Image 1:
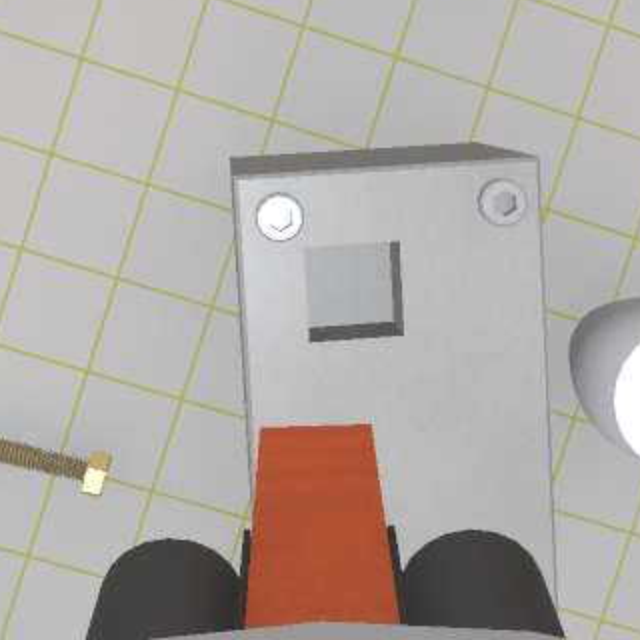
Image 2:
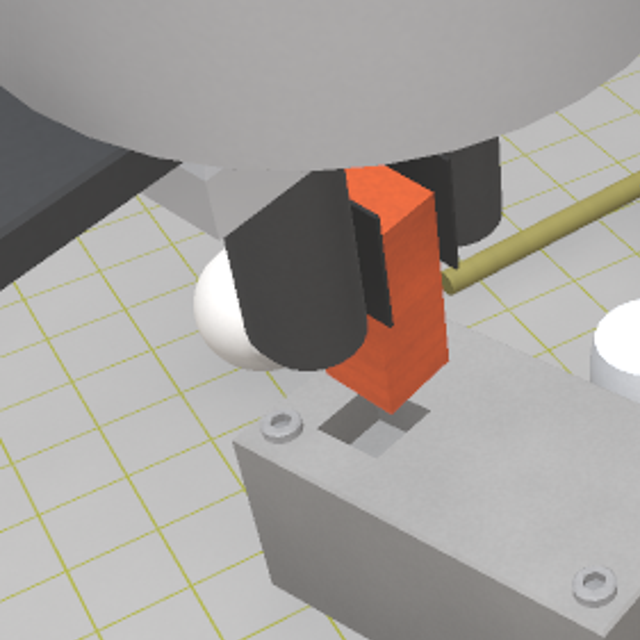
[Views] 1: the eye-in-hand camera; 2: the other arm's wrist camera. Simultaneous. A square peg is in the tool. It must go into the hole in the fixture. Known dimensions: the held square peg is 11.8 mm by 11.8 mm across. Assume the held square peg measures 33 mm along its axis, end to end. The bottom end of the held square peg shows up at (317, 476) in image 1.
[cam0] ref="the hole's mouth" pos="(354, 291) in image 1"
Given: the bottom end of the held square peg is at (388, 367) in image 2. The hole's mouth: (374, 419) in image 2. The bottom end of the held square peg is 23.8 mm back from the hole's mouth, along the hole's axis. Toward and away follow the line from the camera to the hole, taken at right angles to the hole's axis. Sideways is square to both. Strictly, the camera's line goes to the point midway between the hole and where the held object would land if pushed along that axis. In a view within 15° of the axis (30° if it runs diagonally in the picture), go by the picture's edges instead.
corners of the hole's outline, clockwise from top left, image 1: (303, 247), (399, 240), (404, 335), (309, 342)
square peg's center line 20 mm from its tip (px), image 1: (321, 593)
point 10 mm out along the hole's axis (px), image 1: (365, 308)
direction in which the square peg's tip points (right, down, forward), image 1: [0.01, -0.21, 0.98]
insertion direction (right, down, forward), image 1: [-0.07, -0.06, 1.00]
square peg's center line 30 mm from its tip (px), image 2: (367, 213)
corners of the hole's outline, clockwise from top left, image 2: (316, 428), (372, 382), (431, 410), (376, 458)
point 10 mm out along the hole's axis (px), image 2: (364, 371)
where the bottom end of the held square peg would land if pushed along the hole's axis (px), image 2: (411, 487)
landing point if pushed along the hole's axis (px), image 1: (299, 408)
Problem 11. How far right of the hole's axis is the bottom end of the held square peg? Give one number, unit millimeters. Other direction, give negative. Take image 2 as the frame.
3
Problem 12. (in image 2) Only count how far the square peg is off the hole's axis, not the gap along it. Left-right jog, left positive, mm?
3 mm
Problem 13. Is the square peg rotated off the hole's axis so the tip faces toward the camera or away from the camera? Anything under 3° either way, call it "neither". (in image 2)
away
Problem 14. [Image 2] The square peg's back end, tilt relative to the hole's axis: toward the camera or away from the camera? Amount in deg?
toward, 9.7°
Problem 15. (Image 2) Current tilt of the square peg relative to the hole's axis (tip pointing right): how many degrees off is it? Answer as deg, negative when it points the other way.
-1.7
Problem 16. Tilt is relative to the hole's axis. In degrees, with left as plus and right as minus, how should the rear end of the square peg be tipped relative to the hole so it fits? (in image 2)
+1.7°
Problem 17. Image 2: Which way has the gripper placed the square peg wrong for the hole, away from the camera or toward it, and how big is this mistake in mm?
Toward the camera, 16 mm.
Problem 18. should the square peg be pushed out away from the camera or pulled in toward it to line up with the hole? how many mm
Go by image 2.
pushed out away from the camera, 16 mm
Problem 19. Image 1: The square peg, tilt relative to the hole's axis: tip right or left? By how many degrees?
right, 7.6°
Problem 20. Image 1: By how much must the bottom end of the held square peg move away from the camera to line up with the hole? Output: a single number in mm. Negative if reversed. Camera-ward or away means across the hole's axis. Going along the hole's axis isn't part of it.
-11
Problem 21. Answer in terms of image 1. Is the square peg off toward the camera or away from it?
away
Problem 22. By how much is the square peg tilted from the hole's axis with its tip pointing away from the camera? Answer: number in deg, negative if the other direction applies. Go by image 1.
-6.4
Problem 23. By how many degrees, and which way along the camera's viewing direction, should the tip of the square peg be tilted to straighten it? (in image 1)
6.4° away from the camera
